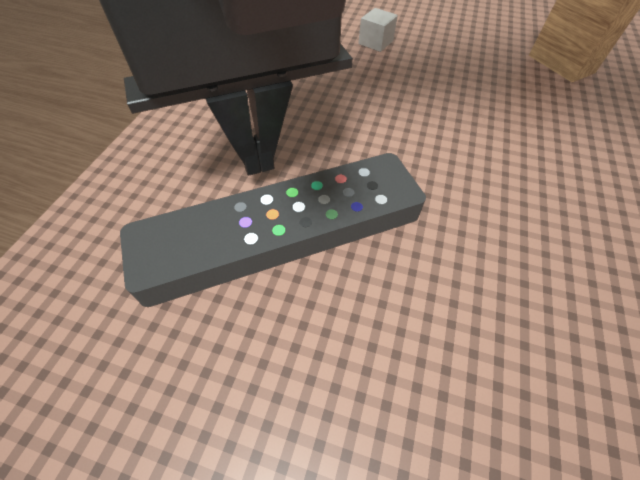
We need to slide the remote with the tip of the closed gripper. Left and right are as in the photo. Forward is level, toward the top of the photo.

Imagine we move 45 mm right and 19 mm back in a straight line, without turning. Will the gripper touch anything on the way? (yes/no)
yes
